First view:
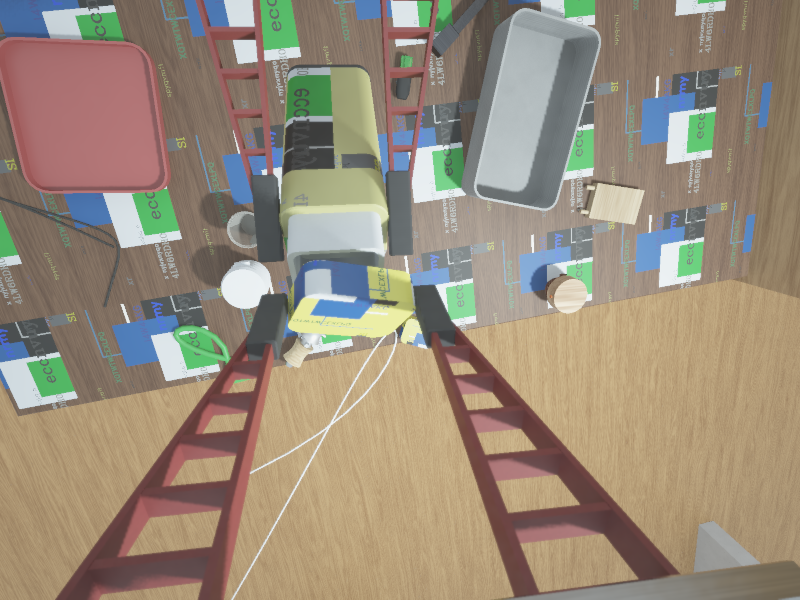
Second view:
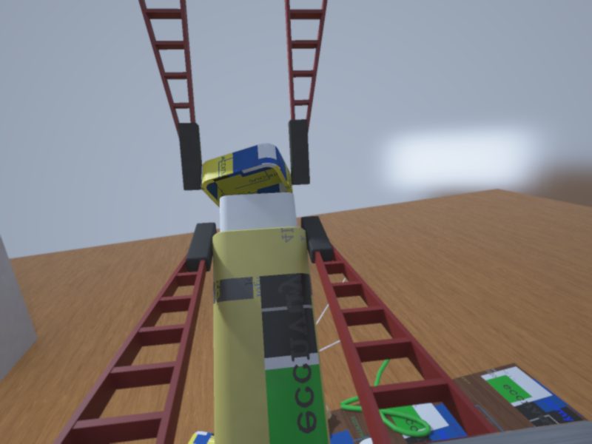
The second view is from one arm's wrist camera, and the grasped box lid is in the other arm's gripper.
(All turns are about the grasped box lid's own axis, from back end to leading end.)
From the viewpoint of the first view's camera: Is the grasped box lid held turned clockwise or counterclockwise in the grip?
clockwise
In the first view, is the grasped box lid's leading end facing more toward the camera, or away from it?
away
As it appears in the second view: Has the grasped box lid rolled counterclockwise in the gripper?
yes
